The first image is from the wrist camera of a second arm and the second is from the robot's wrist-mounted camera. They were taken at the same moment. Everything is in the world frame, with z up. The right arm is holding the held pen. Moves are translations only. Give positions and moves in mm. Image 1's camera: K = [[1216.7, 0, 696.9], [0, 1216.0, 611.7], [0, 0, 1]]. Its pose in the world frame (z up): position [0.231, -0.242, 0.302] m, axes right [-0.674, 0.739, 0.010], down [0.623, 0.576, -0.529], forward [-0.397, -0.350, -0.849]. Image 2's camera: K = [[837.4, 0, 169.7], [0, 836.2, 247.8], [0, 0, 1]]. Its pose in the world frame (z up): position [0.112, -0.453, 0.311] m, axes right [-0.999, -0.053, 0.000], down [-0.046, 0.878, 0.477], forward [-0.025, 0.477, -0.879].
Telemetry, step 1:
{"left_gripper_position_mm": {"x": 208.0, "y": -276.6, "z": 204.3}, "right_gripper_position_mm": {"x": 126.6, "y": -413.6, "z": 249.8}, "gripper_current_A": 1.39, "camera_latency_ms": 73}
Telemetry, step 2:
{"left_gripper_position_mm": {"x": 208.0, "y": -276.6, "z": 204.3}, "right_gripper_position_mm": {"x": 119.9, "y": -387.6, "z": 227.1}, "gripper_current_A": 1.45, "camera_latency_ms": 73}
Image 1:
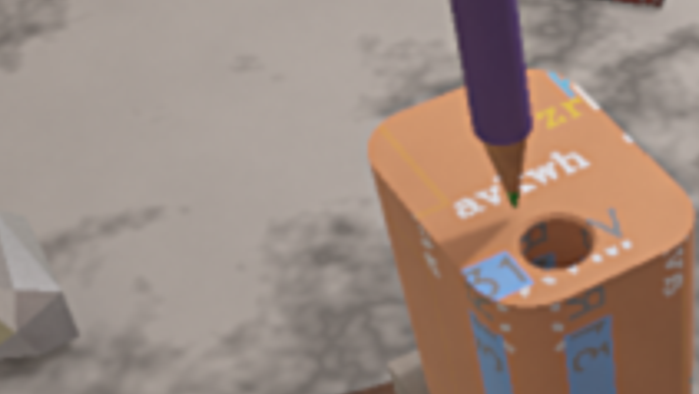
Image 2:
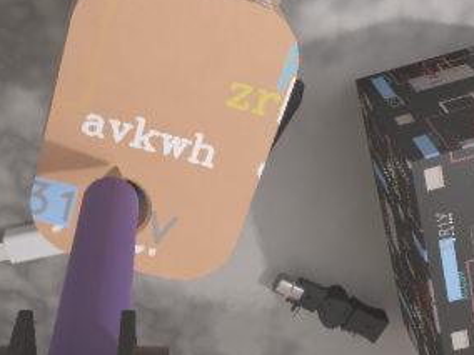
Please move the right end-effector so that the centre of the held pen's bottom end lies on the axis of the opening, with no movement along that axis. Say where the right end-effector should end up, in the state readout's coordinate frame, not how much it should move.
{"x": 119.7, "y": -377.6, "z": 227.1}

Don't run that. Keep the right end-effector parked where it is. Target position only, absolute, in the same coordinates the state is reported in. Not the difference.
{"x": 119.9, "y": -387.6, "z": 227.1}
